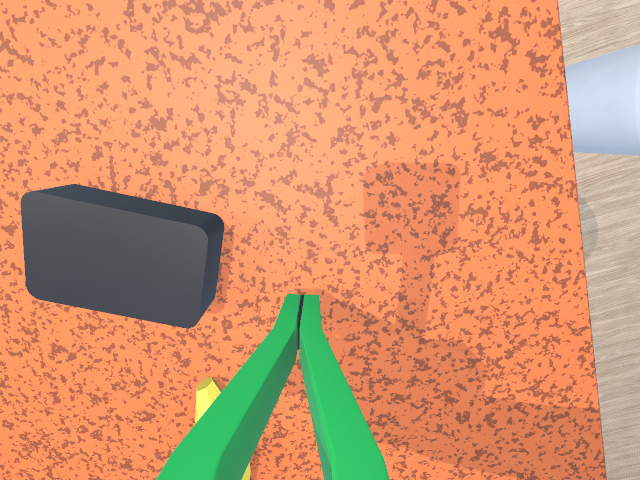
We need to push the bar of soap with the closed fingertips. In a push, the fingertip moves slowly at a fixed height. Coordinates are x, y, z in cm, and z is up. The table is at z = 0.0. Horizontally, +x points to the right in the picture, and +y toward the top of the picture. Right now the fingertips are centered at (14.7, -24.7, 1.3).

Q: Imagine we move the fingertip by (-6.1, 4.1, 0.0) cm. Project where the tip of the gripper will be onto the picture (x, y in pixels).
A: (165, 226)

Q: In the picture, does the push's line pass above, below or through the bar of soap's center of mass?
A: Above it

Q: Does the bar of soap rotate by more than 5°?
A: Yes.

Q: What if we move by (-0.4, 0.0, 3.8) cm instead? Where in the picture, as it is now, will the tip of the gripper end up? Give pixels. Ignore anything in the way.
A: (285, 360)

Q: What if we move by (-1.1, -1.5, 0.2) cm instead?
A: (280, 338)

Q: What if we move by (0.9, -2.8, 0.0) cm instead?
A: (321, 357)

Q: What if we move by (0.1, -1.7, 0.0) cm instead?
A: (305, 338)
